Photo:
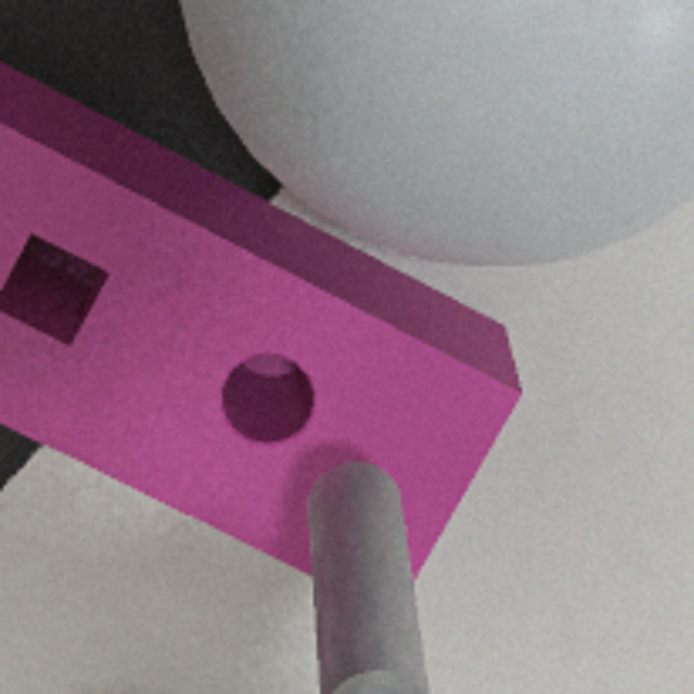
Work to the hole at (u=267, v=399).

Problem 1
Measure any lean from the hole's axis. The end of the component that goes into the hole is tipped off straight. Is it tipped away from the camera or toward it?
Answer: toward
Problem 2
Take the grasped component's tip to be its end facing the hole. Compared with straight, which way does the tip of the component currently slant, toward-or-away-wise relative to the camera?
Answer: Toward the camera
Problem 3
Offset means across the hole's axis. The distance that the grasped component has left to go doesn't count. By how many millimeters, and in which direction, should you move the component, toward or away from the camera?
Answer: 3.6 mm toward the camera
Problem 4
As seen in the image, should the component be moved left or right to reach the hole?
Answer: Left
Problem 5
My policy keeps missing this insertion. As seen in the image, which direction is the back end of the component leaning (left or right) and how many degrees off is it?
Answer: Right, 2 degrees
